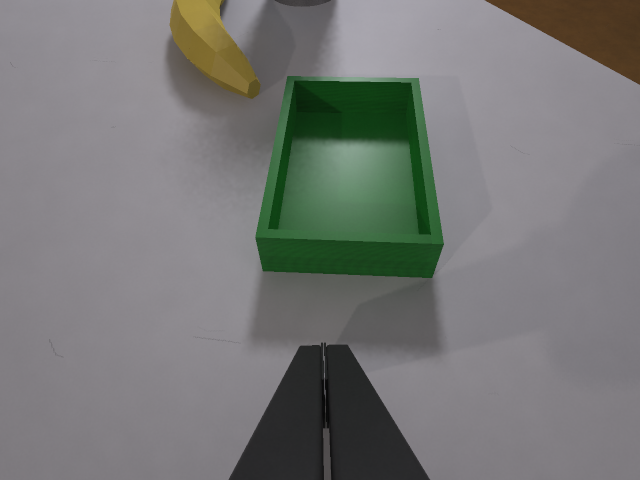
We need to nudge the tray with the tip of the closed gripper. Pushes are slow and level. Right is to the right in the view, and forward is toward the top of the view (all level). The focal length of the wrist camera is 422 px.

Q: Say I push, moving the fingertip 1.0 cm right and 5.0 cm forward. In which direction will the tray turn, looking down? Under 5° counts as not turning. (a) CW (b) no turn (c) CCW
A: b

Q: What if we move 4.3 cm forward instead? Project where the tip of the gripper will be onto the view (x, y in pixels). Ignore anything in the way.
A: (323, 255)
